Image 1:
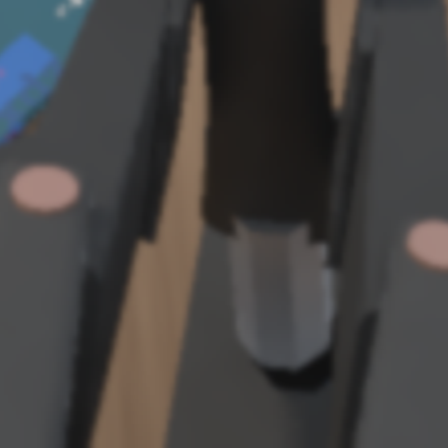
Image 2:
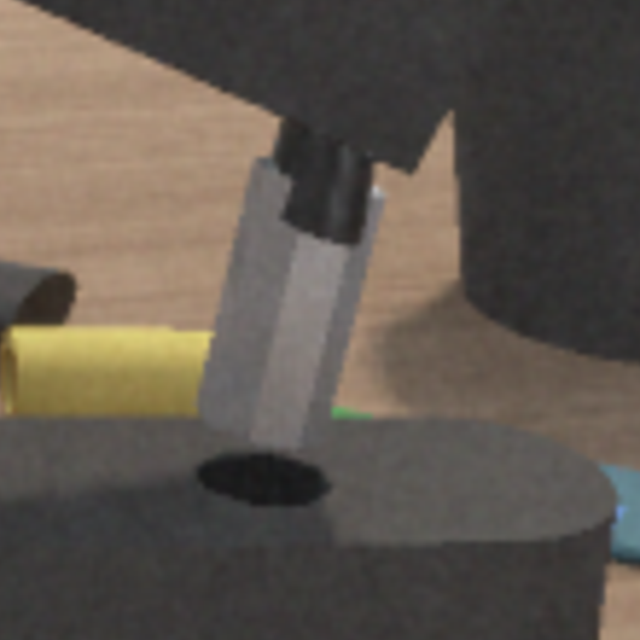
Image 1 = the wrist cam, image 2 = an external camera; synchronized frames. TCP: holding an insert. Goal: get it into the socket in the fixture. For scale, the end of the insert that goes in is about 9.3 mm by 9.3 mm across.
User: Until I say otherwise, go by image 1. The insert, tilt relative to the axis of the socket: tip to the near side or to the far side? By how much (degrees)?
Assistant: Near side, 11 deg
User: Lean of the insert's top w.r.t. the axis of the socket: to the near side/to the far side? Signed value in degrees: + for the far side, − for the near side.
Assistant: 11
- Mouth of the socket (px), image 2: x=263, y=478
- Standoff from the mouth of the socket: 3.4 mm
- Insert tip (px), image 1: x=286, y=328
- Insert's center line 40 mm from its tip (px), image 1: x=264, y=36
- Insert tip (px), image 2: x=258, y=428
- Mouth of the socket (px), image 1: x=300, y=343
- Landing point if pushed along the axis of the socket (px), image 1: x=286, y=344
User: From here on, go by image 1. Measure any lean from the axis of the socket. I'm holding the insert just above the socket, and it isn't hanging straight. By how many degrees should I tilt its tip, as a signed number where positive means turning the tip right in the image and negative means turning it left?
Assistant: -4°
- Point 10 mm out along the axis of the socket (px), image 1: x=301, y=294
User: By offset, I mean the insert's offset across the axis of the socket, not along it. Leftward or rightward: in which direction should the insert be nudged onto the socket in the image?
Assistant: Rightward
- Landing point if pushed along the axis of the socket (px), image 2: x=255, y=470
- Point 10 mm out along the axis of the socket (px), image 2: x=274, y=352
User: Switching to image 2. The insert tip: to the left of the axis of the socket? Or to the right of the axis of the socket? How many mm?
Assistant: Left, 0.7 mm
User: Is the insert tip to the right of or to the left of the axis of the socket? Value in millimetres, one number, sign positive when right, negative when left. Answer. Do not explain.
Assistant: -0.7
